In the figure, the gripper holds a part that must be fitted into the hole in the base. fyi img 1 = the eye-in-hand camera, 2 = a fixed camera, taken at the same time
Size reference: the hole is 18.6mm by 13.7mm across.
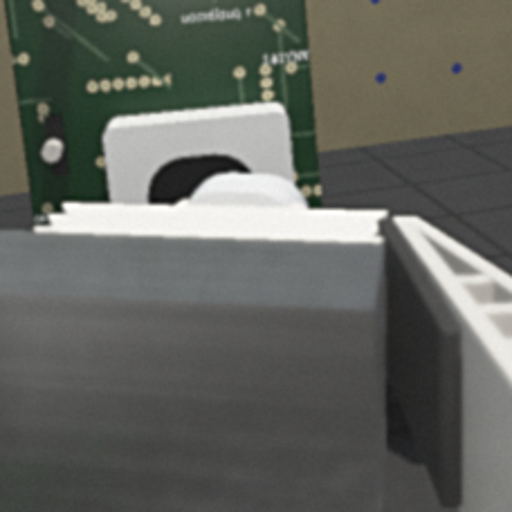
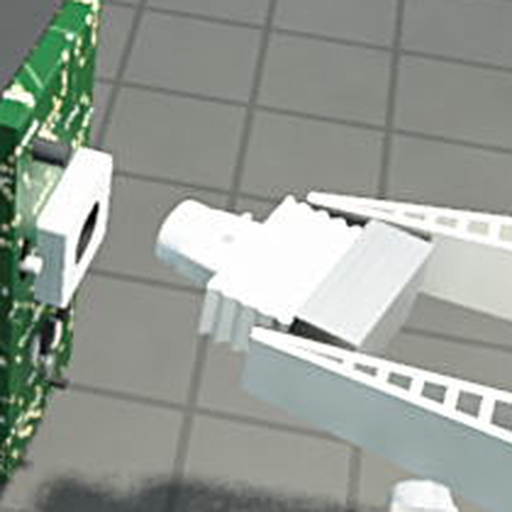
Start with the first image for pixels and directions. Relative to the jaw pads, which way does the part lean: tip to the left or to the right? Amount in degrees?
right, 13°
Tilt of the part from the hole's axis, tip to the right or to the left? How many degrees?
right, 13°
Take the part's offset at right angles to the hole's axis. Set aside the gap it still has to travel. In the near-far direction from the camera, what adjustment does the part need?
Move it farther from the camera.
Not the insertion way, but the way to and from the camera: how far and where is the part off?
2.4 mm too close to the camera
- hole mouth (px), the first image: (202, 194)
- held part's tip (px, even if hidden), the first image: (250, 214)
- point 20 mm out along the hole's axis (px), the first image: (202, 233)
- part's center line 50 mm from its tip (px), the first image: (157, 379)
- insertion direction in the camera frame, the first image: [-0.02, -0.17, 0.99]
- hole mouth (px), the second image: (87, 232)
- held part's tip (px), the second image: (173, 230)
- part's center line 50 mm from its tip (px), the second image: (357, 316)
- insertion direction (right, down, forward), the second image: [-0.94, -0.30, 0.18]
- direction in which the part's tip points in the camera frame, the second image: [-0.83, -0.45, 0.31]
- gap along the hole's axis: 19.8 mm
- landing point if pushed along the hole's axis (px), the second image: (97, 207)
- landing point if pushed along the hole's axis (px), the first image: (244, 177)
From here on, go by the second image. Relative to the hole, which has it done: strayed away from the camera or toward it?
away
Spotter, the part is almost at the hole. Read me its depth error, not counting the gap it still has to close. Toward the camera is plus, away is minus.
-3.9 mm
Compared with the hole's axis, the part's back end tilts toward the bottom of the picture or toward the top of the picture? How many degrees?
down, 9°
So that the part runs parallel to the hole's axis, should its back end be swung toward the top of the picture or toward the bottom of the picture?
up
